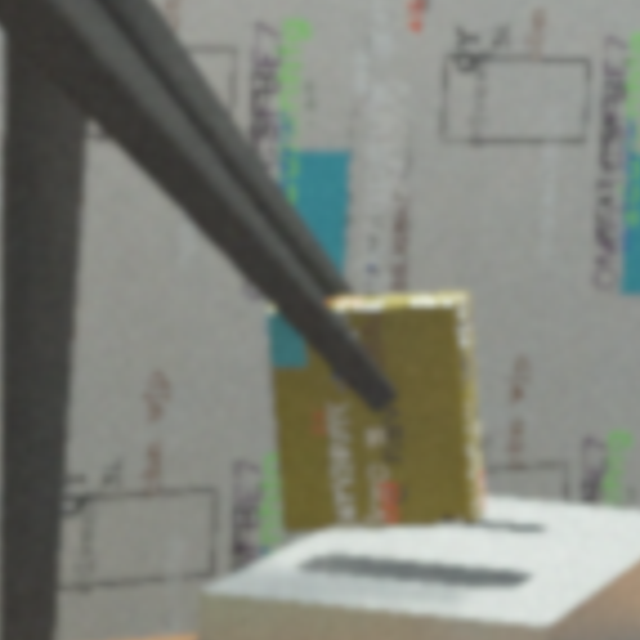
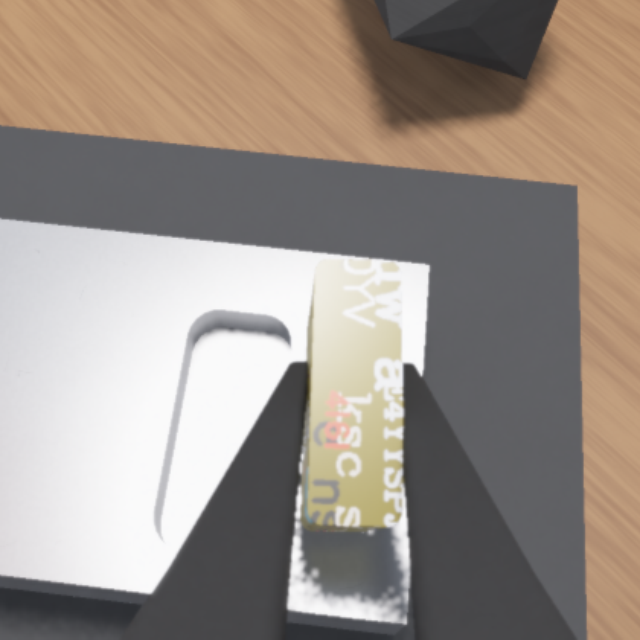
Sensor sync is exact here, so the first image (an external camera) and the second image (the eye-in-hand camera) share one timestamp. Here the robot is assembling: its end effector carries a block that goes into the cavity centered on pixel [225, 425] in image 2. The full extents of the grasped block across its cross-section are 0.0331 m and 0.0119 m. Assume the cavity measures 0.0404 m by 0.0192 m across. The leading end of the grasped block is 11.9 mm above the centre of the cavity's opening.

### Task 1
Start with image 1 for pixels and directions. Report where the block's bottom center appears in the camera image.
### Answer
[385, 522]
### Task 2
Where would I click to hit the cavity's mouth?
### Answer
[414, 571]
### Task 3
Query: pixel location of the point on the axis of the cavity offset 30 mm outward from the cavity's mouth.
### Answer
[423, 401]
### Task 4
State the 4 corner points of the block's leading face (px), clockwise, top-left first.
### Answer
[280, 533], [297, 518], [488, 511], [474, 525]
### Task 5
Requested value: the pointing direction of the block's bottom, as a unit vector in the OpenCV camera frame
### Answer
[0.06, 0.99, 0.13]
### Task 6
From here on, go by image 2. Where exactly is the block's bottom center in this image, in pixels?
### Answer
[340, 419]
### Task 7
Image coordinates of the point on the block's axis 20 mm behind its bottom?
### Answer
[348, 403]
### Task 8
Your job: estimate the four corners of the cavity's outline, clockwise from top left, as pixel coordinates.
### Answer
[192, 306], [295, 317], [263, 560], [146, 546]
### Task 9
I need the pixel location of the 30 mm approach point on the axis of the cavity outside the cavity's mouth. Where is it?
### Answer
[210, 377]
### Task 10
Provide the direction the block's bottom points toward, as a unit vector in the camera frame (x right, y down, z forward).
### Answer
[-0.06, 0.44, 0.90]
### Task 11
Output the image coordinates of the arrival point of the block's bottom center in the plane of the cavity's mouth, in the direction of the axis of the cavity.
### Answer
[338, 435]
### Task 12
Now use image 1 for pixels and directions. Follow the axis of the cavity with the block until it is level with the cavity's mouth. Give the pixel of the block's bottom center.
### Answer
[381, 591]
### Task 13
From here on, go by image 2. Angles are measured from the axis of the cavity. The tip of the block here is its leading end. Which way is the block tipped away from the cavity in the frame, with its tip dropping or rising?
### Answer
rising
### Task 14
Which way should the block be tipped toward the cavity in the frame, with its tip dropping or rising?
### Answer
dropping
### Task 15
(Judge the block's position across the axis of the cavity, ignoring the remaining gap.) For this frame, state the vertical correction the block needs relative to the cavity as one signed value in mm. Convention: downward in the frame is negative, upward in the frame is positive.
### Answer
+1.7 mm
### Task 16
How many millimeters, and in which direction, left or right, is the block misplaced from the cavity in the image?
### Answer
19.6 mm, right
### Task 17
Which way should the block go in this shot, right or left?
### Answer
It should go left.
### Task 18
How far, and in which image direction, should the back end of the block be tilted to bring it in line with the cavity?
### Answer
2.3° to the left
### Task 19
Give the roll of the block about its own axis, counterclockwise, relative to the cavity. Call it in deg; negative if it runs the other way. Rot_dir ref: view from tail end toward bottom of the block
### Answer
5.2
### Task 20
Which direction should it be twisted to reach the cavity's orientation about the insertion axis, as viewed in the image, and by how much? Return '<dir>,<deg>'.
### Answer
clockwise,5.2
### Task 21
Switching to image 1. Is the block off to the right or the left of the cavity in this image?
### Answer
The left
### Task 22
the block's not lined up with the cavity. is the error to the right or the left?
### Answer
to the left
